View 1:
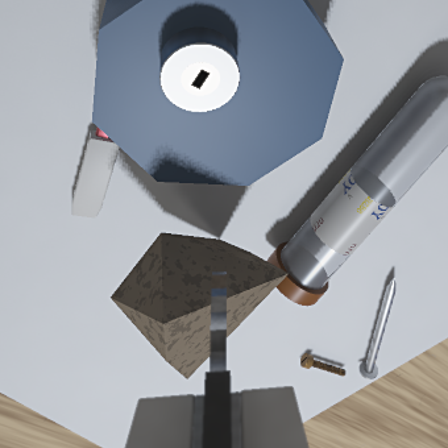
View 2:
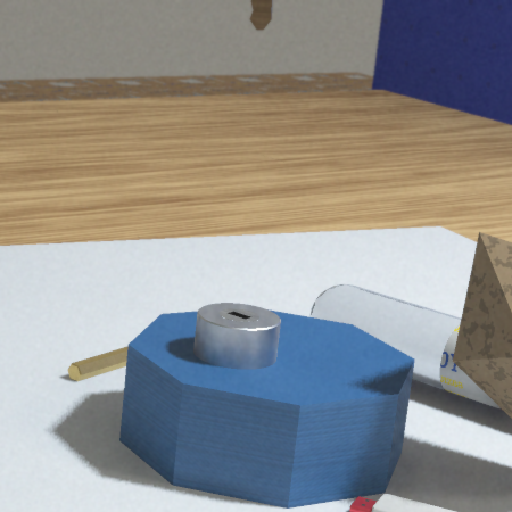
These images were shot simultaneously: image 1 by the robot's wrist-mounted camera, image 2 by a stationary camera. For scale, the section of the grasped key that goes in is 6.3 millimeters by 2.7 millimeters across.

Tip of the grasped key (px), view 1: (219, 275)
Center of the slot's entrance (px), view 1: (200, 79)
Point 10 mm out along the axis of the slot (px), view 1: (202, 94)
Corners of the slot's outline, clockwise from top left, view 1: (201, 68), (210, 73), (199, 89), (190, 85)
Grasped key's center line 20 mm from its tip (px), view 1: (218, 362)
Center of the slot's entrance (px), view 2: (239, 315)
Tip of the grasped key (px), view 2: (260, 29)
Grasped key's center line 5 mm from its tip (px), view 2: (260, 11)
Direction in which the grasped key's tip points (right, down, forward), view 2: [-0.03, 0.94, 0.34]
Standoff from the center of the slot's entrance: 86.5 mm
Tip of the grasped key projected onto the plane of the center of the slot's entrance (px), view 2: (229, 314)
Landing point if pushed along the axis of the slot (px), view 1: (199, 70)

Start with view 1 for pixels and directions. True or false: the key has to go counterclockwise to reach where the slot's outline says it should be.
False.

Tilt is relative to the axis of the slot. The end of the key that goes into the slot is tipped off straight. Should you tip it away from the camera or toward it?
toward

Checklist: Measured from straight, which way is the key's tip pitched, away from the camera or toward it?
The tip is pitched 4° away from the camera.

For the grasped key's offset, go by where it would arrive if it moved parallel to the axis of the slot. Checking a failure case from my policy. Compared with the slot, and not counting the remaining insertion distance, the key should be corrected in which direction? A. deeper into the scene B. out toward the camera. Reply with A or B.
A

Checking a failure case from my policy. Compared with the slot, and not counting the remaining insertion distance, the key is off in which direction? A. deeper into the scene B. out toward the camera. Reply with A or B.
B
